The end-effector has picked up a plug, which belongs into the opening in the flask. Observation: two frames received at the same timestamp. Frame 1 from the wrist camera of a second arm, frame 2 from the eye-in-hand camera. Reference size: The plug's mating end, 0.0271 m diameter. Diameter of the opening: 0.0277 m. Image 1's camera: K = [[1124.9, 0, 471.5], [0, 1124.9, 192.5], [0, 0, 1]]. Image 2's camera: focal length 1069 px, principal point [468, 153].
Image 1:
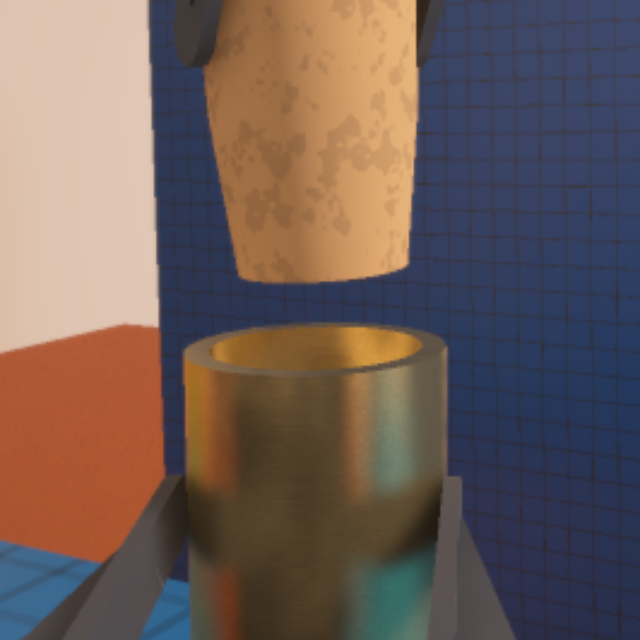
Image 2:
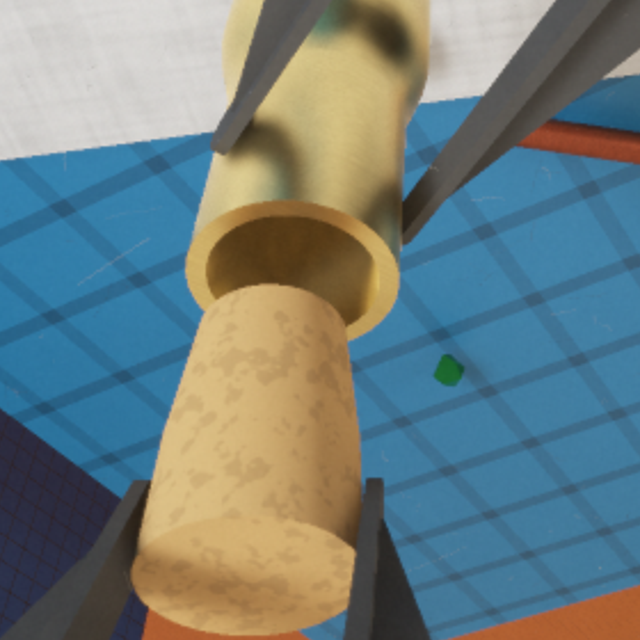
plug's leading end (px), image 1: [323, 268]
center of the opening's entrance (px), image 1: [316, 346]
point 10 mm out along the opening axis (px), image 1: [315, 270]
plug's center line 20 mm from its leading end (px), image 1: [314, 118]
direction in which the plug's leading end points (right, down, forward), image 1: [0.05, 0.99, 0.09]
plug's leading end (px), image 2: [273, 335]
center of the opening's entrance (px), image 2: [293, 279]
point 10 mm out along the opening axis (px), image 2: [286, 326]
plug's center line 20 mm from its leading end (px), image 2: [262, 444]
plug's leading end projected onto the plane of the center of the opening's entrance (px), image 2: [280, 287]
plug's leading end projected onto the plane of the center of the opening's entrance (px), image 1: [324, 342]
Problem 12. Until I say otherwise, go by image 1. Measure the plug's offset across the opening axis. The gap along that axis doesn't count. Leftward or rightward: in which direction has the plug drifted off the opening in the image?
Rightward
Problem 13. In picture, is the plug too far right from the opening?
Yes
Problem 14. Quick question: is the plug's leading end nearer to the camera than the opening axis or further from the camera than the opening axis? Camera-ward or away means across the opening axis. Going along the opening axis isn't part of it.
further
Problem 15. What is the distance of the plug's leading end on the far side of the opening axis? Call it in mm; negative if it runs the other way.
3
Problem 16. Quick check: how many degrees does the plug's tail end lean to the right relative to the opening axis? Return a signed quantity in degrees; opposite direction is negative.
-2.7
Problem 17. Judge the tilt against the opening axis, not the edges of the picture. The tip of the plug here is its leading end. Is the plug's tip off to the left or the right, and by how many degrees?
The right, 2.7°
